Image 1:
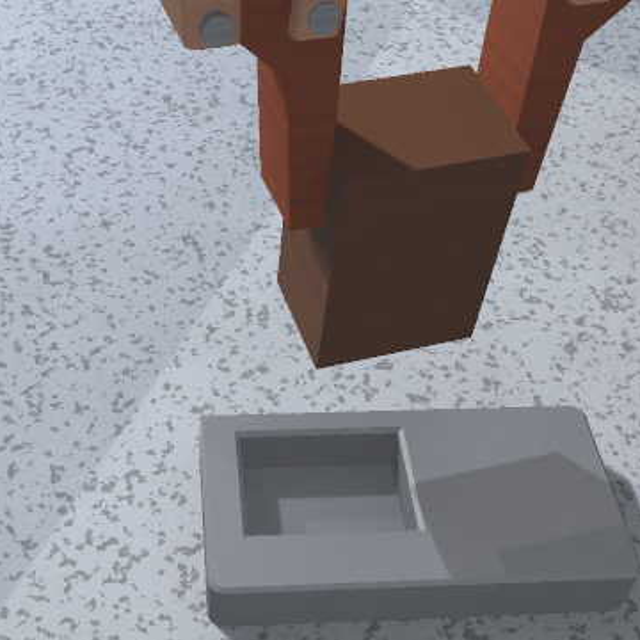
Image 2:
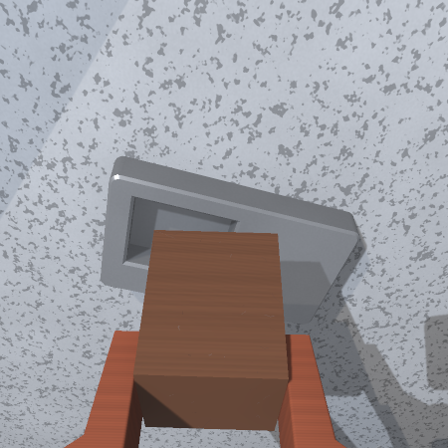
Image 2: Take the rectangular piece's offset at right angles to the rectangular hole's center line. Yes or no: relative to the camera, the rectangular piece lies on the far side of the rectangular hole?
No

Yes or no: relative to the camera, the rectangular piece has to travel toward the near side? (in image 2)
No

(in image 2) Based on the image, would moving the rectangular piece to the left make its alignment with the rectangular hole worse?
No

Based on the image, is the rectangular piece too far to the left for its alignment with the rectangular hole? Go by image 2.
No

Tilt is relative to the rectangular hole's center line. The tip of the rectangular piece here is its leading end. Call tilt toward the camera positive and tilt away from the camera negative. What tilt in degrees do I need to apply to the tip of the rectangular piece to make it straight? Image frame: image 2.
-5°

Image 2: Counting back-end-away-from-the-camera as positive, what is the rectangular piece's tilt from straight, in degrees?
5 degrees

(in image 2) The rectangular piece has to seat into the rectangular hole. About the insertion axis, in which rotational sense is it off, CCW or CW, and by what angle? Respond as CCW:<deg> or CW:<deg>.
CCW:13

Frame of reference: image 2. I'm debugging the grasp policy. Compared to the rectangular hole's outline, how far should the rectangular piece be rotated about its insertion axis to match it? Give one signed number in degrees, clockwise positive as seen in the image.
13°

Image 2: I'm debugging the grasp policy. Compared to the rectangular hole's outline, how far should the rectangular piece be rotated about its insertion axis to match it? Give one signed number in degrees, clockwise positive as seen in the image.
13°
